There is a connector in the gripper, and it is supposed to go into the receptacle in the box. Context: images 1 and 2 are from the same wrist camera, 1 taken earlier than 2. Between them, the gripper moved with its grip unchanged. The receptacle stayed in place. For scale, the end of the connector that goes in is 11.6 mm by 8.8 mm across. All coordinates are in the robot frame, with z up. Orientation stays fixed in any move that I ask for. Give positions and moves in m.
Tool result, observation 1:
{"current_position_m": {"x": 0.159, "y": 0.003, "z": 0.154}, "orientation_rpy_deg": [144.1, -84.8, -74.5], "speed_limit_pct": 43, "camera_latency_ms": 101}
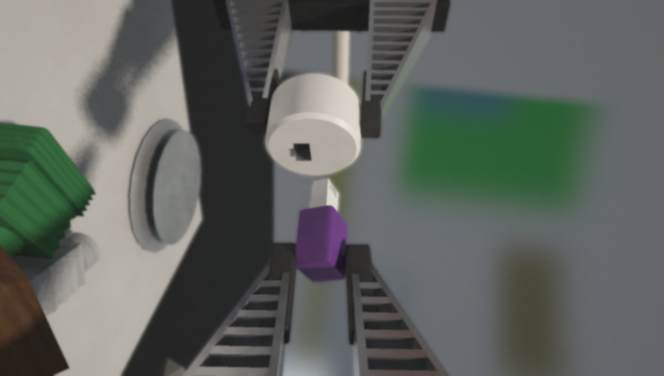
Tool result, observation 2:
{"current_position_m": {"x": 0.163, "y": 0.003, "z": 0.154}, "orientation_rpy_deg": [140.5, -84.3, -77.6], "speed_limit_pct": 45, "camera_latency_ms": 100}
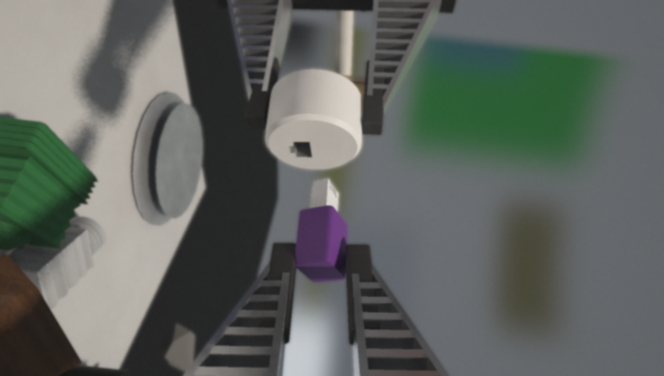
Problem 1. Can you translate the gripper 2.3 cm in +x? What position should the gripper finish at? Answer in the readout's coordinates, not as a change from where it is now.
{"x": 0.186, "y": 0.003, "z": 0.154}
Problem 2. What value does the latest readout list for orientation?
[140.5, -84.3, -77.6]
